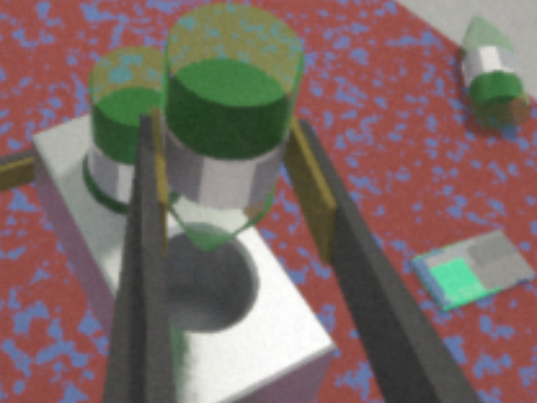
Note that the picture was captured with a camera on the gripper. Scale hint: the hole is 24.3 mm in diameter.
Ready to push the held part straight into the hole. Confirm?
Yes. It's lined up and straight, so slide it straight in.
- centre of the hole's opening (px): (200, 275)
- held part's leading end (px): (205, 238)
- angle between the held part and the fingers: 61 degrees
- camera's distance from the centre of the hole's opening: 21.5 cm
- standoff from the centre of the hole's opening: 16 mm
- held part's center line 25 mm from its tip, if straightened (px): (216, 171)
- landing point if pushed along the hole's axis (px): (200, 275)
